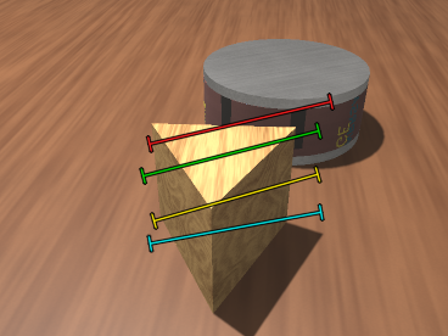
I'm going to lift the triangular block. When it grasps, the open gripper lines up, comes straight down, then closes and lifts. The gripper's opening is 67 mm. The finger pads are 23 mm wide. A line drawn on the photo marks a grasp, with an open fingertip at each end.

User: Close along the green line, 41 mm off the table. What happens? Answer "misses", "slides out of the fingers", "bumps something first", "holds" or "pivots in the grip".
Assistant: holds
